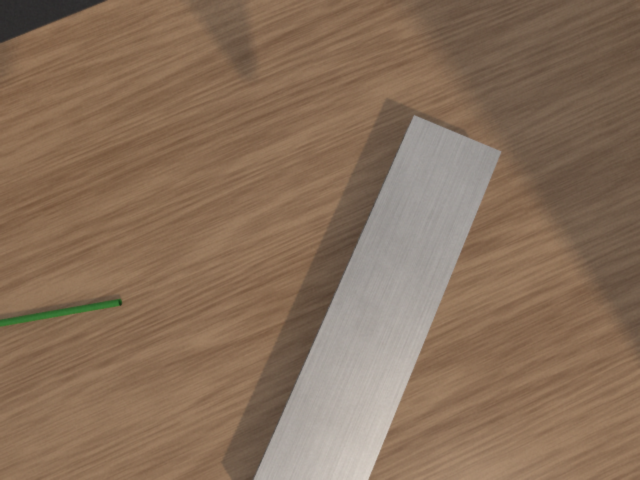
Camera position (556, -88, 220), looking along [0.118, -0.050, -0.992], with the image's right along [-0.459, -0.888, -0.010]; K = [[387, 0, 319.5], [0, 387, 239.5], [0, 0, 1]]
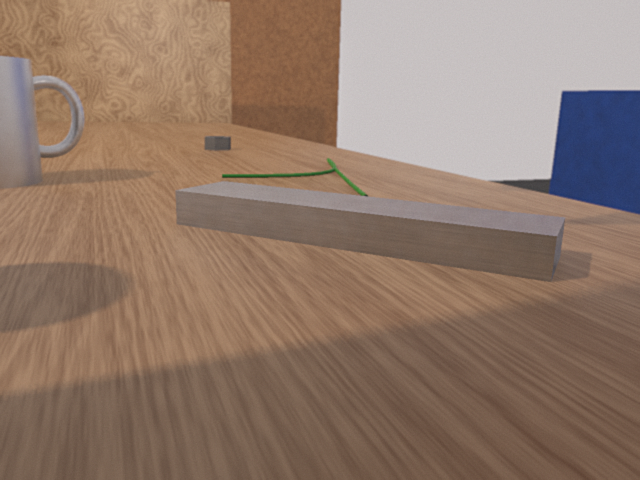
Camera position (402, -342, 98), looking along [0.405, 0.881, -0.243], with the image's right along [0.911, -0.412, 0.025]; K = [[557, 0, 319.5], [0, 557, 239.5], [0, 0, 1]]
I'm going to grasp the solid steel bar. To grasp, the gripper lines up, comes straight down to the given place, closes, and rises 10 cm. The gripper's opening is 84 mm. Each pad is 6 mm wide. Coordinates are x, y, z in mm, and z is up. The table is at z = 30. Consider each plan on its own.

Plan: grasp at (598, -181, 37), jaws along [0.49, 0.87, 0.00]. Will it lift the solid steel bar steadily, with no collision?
No.

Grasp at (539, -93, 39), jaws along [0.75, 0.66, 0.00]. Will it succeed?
Yes

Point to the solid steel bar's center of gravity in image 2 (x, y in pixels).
(353, 221)

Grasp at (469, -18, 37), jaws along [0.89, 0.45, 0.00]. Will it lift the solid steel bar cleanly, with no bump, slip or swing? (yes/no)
no

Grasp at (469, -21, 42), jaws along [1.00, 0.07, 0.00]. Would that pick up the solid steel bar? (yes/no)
no

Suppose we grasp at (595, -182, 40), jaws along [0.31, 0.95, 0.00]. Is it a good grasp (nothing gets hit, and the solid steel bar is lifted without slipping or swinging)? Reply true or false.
false

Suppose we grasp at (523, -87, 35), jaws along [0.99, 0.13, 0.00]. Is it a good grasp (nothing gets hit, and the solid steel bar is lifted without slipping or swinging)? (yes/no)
no

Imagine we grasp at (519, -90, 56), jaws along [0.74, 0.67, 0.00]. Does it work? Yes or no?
No

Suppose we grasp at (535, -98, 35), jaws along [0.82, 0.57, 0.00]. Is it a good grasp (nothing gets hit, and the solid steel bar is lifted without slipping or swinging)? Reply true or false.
true
